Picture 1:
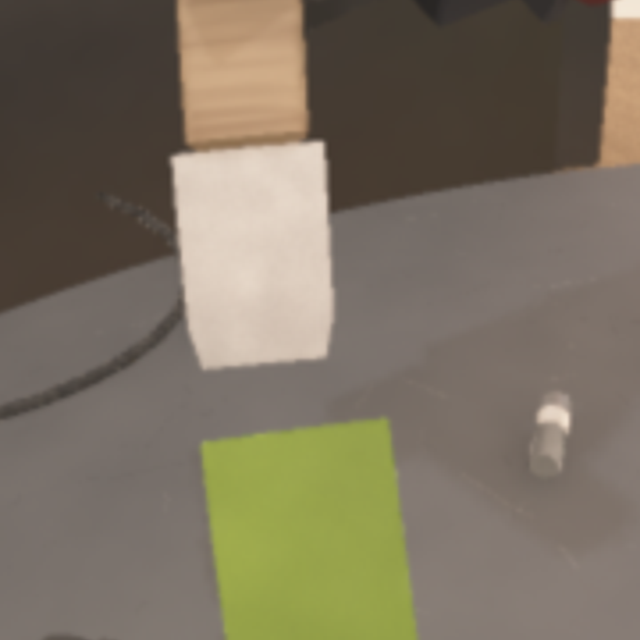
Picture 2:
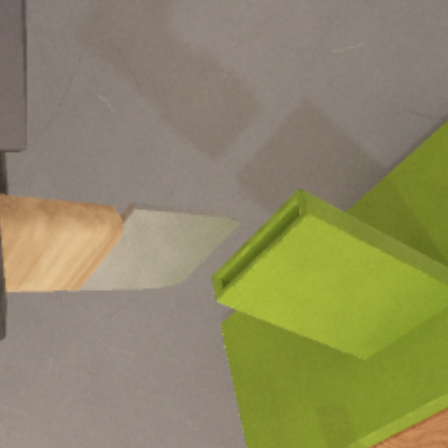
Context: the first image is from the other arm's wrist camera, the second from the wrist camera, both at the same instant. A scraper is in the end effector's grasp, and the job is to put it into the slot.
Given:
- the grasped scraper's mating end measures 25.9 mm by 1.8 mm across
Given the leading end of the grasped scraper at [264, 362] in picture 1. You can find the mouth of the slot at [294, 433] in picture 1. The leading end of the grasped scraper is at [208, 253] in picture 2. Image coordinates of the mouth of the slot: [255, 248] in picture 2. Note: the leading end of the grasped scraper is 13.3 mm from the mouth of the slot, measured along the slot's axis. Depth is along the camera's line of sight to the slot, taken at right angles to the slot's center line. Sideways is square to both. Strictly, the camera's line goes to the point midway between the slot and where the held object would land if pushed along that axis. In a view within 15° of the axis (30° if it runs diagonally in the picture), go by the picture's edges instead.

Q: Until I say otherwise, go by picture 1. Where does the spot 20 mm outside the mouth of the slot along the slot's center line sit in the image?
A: [282, 332]

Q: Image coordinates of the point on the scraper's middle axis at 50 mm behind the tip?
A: [244, 91]

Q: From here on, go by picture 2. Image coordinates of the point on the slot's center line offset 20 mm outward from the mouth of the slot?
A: [195, 221]

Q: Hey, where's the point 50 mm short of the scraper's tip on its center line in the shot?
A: [60, 248]

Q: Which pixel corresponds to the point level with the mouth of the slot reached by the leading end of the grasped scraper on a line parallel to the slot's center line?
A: [247, 270]

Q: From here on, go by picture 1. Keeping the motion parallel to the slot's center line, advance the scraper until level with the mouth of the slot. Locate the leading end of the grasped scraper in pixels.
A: [272, 432]

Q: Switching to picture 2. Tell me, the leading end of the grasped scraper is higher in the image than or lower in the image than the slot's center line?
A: Lower

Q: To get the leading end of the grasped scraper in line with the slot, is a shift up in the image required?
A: Yes

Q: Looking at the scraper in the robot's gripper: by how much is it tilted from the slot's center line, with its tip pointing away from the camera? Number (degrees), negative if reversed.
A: 24

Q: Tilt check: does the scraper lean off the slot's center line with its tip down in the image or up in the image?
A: Up

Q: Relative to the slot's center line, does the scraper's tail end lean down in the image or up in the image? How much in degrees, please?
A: Down, 12°

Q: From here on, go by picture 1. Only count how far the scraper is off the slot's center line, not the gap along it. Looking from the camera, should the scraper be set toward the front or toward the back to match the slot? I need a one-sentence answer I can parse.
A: It should be set toward the back.

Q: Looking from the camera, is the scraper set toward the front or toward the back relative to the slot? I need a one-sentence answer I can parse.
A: It is set toward the front.

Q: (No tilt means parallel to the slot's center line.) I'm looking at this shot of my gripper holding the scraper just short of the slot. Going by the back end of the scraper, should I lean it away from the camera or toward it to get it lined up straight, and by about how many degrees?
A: Away from the camera, 26°

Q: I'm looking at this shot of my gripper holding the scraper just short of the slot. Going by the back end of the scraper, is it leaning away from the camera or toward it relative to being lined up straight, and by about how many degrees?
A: Toward the camera, 26°
